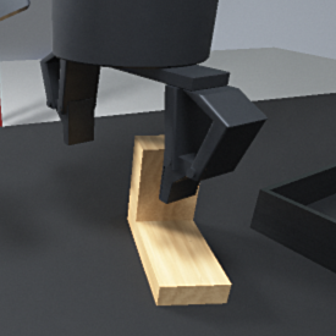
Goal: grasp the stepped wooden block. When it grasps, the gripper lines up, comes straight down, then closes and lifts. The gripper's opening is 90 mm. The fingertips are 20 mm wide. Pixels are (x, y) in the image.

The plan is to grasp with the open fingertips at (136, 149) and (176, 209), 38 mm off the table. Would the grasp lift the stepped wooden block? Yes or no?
Yes
